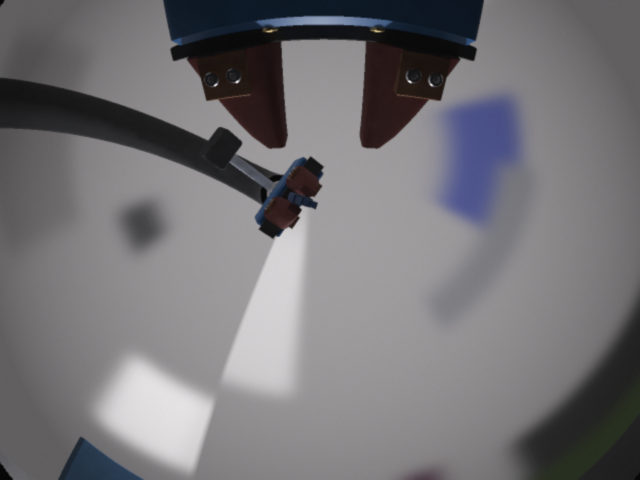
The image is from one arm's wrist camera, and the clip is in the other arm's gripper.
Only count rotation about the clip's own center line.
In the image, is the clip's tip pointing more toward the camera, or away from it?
Toward

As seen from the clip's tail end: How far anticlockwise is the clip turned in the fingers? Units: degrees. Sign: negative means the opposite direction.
-19

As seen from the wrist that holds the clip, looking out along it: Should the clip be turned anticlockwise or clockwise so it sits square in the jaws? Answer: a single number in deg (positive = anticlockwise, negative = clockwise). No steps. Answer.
+19

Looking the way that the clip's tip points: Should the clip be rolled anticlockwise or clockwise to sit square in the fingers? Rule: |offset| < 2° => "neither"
Anticlockwise
